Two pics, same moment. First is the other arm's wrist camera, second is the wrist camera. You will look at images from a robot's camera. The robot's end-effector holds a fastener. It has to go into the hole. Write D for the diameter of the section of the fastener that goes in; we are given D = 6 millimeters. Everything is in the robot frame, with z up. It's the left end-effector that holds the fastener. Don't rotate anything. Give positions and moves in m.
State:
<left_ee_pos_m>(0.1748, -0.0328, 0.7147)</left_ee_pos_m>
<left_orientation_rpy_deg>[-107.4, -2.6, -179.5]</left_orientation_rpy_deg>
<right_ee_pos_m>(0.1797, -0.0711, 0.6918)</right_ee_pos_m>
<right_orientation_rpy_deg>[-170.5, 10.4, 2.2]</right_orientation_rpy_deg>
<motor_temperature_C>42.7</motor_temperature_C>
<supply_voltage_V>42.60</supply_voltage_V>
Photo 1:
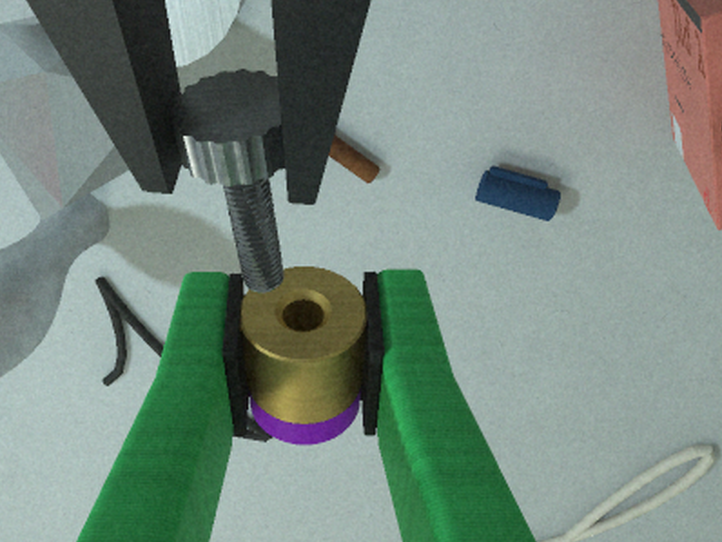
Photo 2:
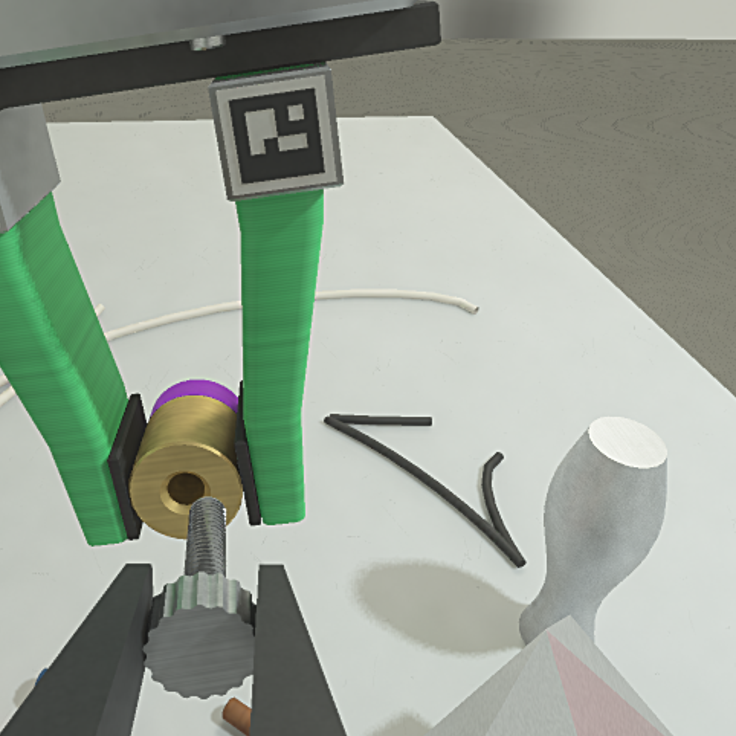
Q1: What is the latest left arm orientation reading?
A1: [-107.4, -2.6, -179.5]
